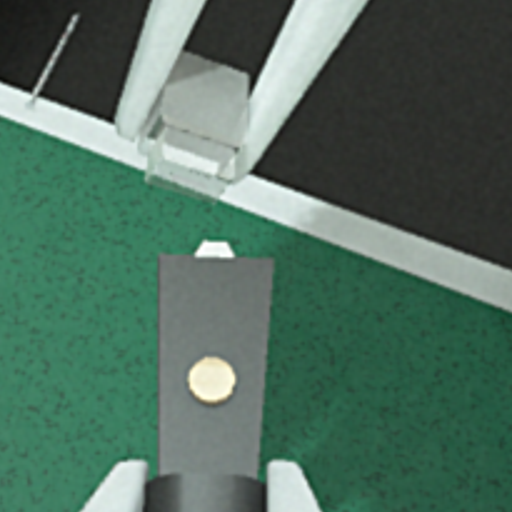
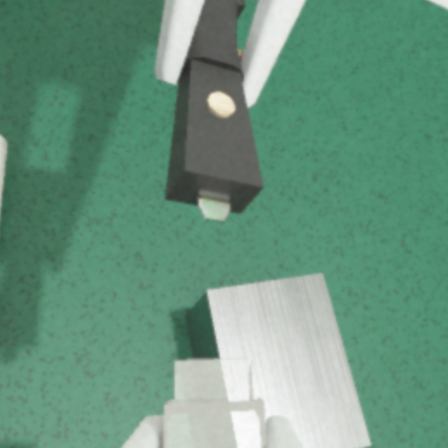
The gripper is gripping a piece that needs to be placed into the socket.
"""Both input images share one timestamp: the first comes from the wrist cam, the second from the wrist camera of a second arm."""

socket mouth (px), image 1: (189, 181)
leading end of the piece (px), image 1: (215, 243)
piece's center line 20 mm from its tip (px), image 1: (210, 385)
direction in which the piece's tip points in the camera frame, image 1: [-0.01, -0.68, 0.73]
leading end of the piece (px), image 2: (215, 220)
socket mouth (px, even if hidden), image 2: (212, 365)
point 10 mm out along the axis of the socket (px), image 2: (211, 306)
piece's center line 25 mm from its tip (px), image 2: (210, 105)
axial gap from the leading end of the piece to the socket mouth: 20 mm
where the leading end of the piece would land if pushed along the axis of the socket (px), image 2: (218, 338)
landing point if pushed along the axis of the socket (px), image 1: (219, 133)
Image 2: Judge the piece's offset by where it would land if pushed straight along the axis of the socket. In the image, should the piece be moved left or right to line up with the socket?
Left
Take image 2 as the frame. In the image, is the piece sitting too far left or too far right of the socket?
Right
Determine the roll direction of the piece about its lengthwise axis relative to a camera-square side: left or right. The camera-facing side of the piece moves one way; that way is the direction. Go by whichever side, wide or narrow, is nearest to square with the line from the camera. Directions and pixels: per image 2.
right
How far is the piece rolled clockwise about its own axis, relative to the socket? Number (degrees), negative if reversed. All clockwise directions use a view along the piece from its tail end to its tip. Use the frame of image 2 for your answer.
-22
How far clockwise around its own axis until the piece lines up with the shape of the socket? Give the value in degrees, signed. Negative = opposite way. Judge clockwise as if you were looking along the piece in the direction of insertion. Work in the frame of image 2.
22
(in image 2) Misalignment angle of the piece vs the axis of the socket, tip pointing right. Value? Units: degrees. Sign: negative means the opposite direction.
1
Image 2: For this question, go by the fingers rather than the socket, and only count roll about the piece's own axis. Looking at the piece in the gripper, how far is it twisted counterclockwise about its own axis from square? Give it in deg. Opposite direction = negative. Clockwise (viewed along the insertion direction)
-5
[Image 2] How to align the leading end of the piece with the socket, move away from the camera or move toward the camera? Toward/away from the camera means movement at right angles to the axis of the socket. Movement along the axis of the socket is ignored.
away
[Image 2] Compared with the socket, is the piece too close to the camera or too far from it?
Too close
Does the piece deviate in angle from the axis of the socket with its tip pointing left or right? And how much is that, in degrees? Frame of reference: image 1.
0 deg
